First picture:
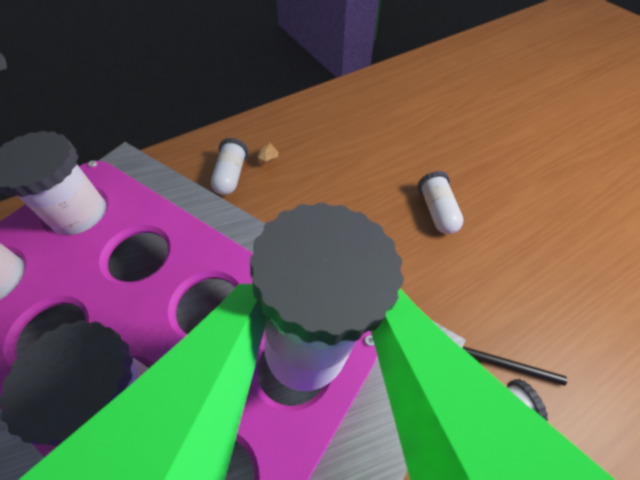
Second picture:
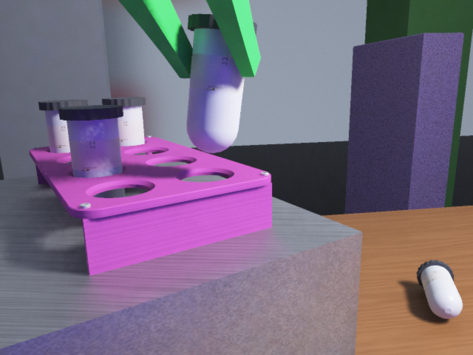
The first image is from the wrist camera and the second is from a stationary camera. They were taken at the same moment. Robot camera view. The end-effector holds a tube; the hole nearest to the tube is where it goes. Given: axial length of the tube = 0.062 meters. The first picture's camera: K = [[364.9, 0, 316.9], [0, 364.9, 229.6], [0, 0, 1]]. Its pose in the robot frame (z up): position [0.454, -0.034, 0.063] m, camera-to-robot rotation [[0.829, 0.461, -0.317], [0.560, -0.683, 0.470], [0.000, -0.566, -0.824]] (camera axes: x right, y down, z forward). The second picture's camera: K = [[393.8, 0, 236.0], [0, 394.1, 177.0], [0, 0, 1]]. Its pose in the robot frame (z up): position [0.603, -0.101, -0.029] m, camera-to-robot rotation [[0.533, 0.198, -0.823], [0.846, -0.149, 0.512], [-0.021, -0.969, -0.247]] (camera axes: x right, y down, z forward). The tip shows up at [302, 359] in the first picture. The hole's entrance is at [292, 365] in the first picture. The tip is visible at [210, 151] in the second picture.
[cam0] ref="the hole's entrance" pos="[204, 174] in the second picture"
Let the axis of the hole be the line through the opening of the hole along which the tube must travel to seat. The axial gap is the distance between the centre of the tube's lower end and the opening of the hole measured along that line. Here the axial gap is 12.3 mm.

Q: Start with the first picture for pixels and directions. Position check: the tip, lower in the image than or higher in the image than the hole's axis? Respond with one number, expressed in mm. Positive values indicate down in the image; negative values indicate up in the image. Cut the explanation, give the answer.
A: 1.2
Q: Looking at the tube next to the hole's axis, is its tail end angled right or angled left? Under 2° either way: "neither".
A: right
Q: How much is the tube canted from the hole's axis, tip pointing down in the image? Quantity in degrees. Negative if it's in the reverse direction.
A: 4
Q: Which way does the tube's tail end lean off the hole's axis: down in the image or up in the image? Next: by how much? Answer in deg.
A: up, 4°
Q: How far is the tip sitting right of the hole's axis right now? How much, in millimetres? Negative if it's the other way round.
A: 4.2
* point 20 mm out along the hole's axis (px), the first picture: [288, 349]
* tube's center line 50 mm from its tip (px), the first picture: [320, 288]
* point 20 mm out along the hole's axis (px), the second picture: [203, 135]
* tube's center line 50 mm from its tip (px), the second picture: [220, 47]
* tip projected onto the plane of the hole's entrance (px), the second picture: [210, 175]
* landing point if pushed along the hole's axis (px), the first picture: [303, 368]
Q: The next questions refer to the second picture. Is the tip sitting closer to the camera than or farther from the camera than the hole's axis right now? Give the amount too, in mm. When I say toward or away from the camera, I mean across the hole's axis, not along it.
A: closer, 3.1 mm
